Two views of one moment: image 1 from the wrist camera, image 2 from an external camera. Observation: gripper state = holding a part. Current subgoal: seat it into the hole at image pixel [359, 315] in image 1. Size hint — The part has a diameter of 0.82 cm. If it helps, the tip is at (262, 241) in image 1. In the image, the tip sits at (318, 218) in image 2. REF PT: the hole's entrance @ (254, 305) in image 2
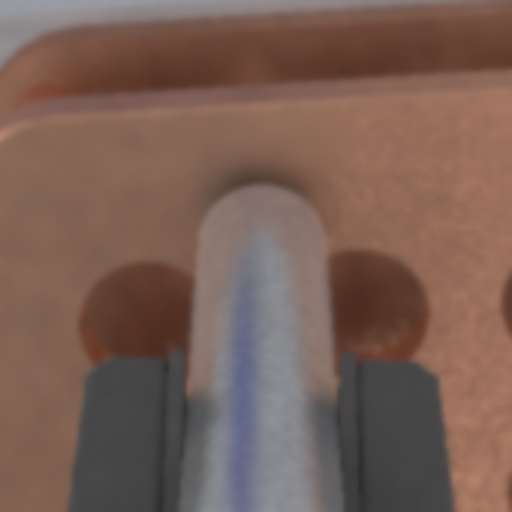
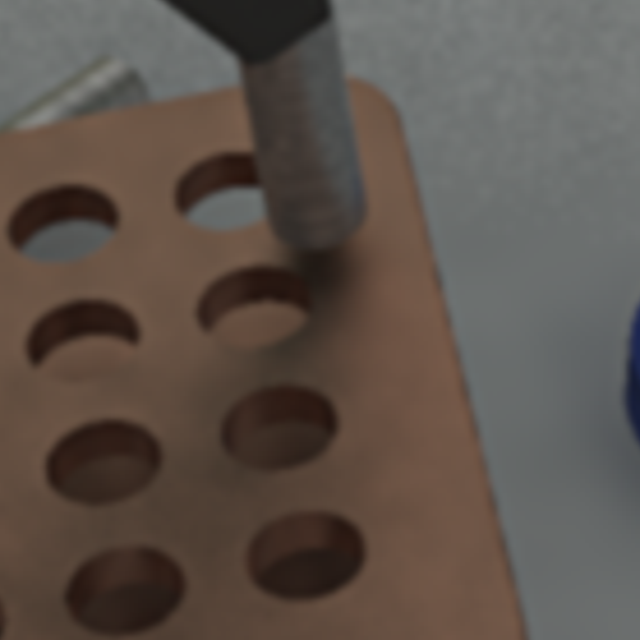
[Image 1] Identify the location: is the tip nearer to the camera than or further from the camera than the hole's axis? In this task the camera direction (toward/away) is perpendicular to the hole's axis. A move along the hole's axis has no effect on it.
nearer
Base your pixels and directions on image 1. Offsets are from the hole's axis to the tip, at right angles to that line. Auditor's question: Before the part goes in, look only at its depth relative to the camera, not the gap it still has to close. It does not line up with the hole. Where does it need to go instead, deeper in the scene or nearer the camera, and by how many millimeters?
Deeper in the scene, 6.3 mm
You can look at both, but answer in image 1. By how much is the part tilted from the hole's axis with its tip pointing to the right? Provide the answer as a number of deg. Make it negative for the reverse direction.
0
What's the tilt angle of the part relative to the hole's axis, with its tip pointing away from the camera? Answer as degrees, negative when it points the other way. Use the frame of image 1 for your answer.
0
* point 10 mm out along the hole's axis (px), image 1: (365, 376)
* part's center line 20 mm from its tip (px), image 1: (261, 368)
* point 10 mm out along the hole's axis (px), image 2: (237, 214)
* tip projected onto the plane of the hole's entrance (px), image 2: (321, 239)
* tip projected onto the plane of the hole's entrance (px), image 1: (262, 229)
